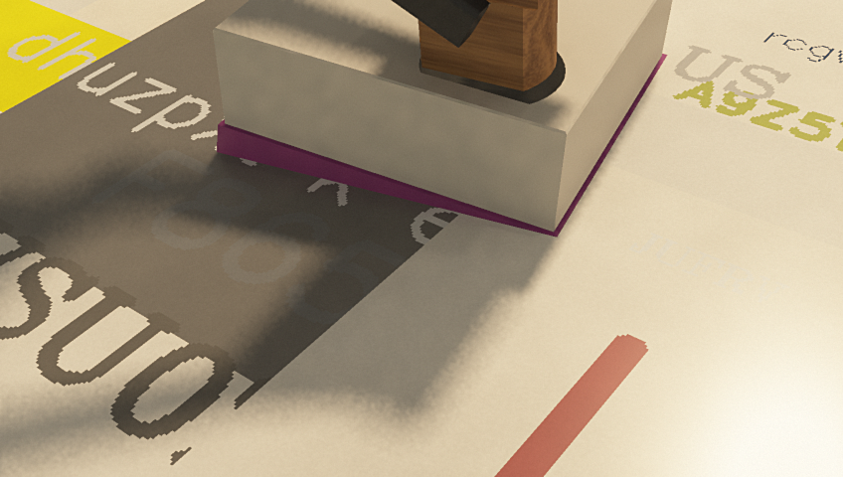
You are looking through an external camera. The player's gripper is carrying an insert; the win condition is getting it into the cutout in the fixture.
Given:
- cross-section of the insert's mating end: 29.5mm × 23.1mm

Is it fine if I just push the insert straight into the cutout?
Not yet. Swing the insert's rear end 5° right, pivoting on its leading end. Turn it 2° counterclockwise, as seen from its rear end. Then guide it straight in.

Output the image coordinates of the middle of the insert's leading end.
x=488, y=59

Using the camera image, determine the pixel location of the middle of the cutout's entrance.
x=492, y=65

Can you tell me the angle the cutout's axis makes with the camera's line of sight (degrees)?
57°

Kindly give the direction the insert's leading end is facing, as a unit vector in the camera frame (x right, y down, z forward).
[0.07, 0.75, 0.66]

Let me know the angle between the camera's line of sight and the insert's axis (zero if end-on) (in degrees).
58°

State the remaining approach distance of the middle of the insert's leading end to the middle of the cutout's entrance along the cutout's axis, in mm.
1.4 mm

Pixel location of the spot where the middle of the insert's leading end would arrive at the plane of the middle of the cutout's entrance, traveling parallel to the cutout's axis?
x=488, y=64

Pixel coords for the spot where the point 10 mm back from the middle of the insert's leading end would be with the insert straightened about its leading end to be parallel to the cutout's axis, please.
x=491, y=19

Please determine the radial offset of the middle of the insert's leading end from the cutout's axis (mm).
0.9 mm

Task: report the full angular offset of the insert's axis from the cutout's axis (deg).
5°
